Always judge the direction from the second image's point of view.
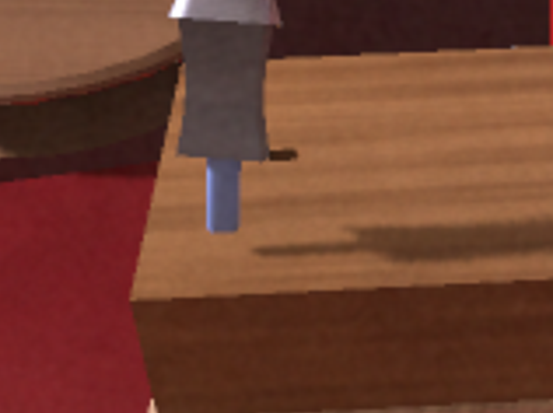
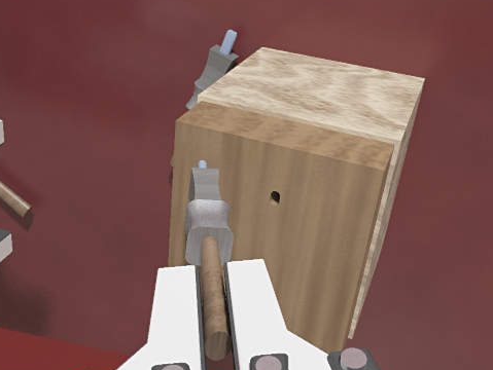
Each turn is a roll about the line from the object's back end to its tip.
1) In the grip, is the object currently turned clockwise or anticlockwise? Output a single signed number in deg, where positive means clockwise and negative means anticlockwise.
10
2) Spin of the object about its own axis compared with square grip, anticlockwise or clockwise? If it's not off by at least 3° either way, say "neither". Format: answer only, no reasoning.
clockwise
